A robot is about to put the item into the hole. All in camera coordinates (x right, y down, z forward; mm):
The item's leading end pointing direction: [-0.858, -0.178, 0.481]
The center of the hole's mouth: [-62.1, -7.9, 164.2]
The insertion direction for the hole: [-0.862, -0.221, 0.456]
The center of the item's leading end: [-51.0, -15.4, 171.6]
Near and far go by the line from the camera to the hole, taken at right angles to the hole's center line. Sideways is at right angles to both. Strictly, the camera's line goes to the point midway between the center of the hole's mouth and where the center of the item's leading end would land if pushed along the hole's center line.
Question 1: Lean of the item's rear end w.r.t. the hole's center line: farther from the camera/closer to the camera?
closer

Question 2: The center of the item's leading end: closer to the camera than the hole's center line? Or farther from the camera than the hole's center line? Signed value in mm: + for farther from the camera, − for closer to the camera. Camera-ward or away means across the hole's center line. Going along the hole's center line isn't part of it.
10

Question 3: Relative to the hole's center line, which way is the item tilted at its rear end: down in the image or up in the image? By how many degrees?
2.3 deg up

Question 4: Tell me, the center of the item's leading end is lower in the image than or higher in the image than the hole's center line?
higher
